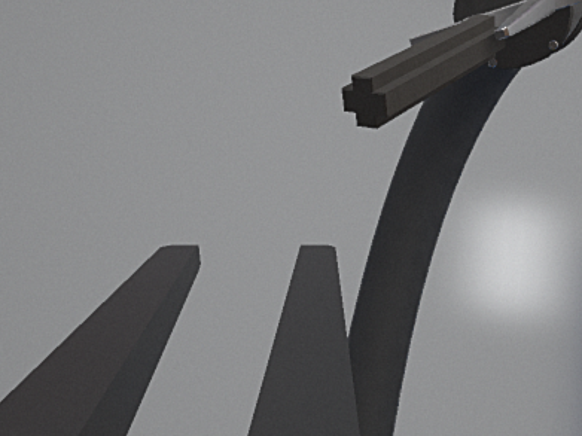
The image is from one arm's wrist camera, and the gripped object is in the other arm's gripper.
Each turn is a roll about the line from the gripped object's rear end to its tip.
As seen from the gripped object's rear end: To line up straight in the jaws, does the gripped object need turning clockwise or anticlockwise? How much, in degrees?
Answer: 17° clockwise
